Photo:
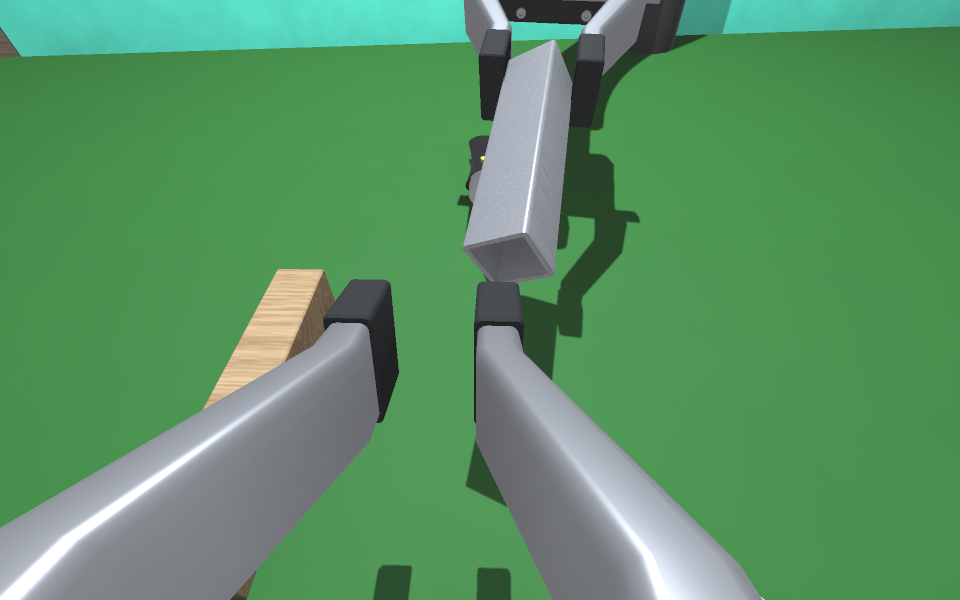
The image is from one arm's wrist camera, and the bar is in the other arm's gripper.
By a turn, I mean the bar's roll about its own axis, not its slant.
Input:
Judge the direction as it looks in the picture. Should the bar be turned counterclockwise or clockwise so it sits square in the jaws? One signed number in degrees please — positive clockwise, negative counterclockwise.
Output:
27.5

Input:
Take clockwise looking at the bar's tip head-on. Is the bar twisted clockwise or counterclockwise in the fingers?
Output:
Counterclockwise
